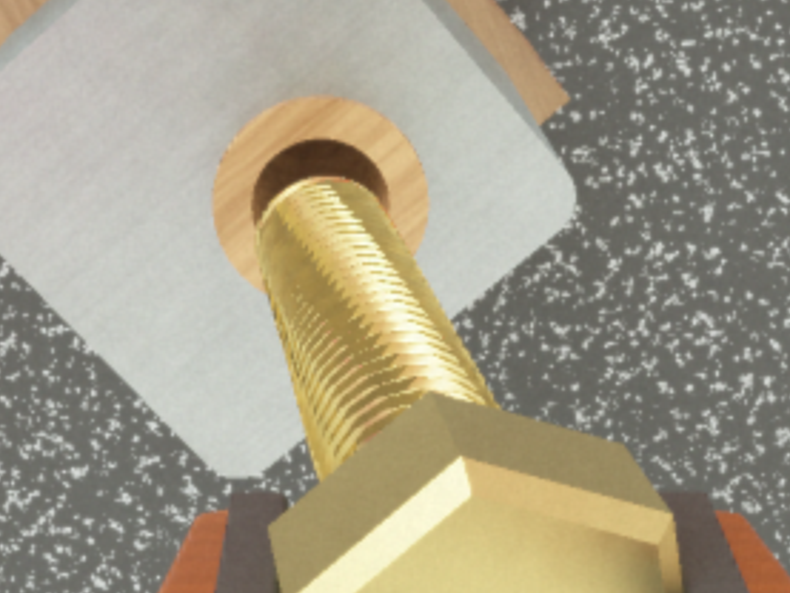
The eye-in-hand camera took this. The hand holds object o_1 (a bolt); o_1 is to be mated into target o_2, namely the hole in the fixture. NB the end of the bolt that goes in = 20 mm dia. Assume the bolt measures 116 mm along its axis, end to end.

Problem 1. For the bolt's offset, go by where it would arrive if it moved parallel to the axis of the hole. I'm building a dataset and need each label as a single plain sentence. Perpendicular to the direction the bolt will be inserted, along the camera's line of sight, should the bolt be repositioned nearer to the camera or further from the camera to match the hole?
It should be repositioned further from the camera.
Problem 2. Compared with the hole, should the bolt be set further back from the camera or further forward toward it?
Further back
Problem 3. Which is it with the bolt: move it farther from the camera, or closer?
Move it farther from the camera, 1.7 mm.
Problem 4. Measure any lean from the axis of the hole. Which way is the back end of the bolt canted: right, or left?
It's canted right.
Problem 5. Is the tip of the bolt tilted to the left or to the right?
The tip is tilted to the left.
